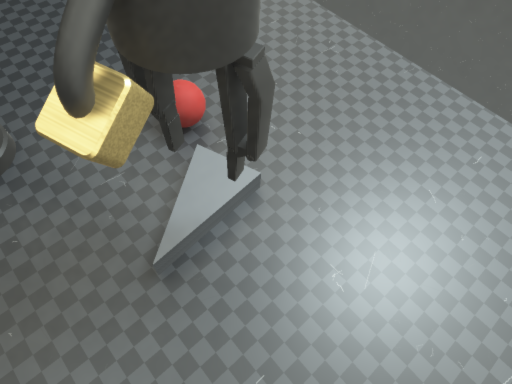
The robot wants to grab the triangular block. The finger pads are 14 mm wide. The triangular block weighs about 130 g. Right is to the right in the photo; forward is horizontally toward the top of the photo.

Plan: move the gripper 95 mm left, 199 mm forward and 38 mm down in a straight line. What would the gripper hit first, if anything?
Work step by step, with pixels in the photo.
Path of the gripper's tip: (205, 159) to (141, 43)
Height above the table: 93 mm to 55 mm
Nothing is in the way.
Answer: Nothing
